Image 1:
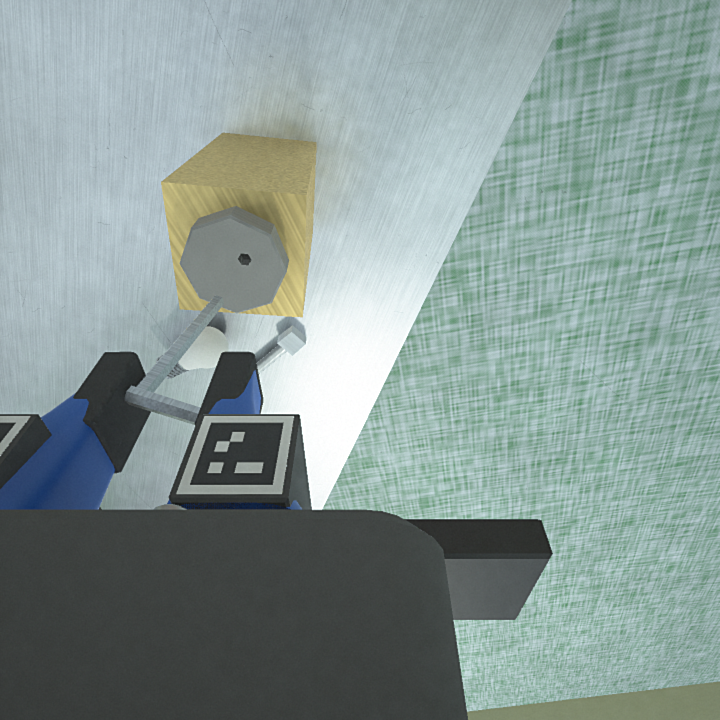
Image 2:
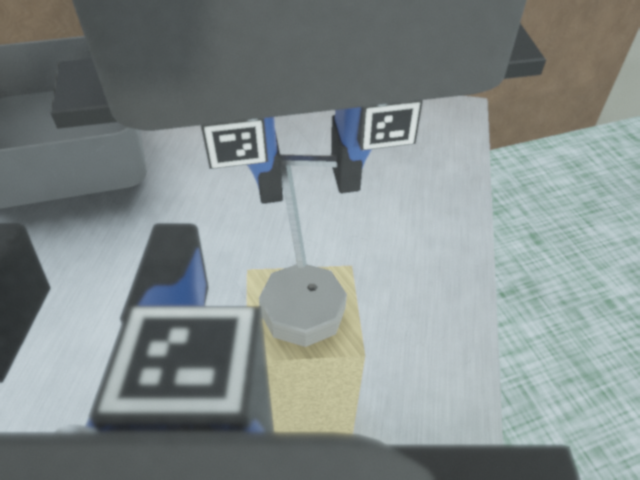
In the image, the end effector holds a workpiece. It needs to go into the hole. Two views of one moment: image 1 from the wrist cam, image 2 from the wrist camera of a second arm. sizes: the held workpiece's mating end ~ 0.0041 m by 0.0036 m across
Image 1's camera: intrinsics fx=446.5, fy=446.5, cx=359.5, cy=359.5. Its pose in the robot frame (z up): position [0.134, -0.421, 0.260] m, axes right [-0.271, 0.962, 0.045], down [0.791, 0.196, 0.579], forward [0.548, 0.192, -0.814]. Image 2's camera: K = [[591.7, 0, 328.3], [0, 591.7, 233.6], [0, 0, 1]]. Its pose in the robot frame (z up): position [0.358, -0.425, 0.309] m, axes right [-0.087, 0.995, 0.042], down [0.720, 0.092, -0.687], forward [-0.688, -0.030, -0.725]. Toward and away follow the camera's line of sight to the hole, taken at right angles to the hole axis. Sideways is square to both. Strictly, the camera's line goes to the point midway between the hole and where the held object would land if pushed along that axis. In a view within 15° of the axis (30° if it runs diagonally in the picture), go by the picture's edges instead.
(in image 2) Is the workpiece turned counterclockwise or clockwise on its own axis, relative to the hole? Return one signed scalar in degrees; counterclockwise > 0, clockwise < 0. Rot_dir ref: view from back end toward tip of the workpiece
-14

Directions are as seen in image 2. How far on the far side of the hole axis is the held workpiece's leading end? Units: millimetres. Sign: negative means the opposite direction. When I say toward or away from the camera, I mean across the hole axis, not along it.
-5.6

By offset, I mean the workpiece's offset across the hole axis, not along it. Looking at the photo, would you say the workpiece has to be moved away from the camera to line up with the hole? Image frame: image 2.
Yes

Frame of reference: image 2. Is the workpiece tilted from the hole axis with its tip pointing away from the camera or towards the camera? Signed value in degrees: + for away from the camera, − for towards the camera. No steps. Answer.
-3

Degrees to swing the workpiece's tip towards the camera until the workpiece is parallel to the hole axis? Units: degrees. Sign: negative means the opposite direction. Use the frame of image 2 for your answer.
-3

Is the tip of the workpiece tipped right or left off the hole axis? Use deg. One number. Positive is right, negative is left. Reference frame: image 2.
7

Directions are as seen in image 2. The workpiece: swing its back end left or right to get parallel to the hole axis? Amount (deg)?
7° right
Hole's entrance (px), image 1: (244, 259)
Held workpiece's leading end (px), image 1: (218, 300)
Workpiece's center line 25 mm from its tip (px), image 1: (186, 339)
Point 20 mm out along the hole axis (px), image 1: (234, 285)
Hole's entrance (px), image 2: (312, 287)
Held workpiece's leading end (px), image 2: (301, 264)
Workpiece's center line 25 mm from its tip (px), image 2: (293, 217)
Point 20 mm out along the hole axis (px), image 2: (313, 256)
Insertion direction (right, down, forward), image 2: [-0.04, 0.69, 0.73]
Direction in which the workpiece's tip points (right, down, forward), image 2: [0.08, 0.72, 0.69]
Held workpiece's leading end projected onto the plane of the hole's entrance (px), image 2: (301, 297)
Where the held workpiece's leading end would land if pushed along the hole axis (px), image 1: (231, 272)

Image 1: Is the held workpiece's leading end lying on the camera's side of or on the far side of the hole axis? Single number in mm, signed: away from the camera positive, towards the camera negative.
6.8

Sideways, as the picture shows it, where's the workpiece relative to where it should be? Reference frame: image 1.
Too far left

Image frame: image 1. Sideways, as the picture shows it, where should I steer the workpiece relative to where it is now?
Further right
